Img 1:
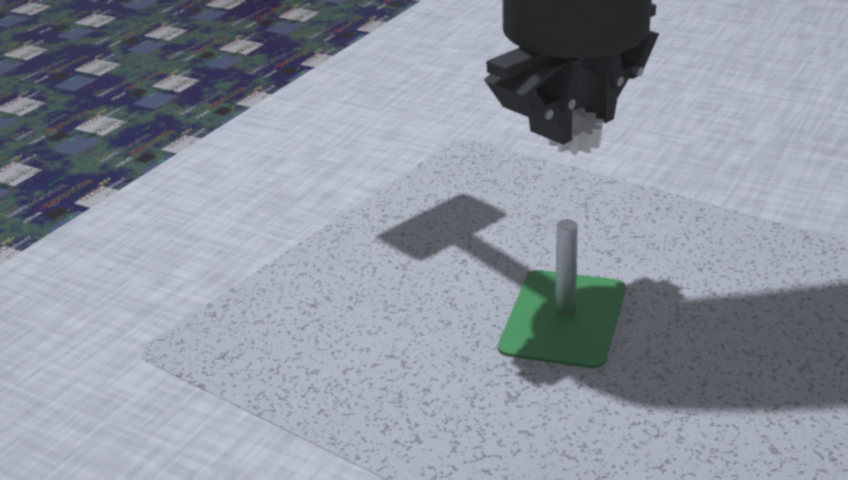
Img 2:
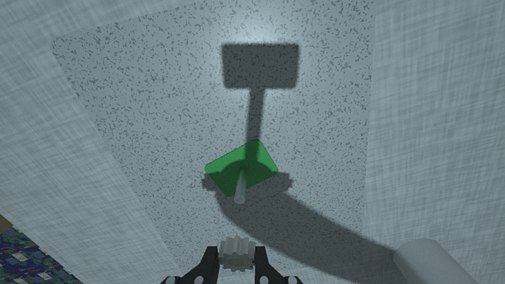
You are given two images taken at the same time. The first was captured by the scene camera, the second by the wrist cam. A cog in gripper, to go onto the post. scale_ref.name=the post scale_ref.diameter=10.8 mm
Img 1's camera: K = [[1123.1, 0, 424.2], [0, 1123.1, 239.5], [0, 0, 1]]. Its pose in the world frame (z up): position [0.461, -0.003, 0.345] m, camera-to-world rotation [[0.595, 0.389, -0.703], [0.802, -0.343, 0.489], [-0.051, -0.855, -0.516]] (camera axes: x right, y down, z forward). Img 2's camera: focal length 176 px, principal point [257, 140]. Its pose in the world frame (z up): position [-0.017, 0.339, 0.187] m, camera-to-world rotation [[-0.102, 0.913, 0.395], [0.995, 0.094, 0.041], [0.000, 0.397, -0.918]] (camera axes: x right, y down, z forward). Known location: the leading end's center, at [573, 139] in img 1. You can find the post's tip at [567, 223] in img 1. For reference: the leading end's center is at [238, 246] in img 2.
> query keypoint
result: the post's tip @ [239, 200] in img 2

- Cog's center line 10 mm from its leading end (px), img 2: [236, 261]
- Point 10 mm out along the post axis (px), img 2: [238, 208]
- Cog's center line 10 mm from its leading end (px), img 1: [575, 122]
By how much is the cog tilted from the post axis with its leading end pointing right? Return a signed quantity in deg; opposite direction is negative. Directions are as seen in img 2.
1
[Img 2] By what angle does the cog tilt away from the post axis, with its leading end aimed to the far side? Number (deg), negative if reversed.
-7
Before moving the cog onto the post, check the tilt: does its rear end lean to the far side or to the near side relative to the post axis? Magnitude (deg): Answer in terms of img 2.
Far side, 7 degrees
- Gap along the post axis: 46 mm
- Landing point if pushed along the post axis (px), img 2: [243, 200]
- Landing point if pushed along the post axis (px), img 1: [572, 221]
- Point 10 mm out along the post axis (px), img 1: [567, 206]
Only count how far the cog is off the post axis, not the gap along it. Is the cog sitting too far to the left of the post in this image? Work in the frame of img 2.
No
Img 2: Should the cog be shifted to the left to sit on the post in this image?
Yes
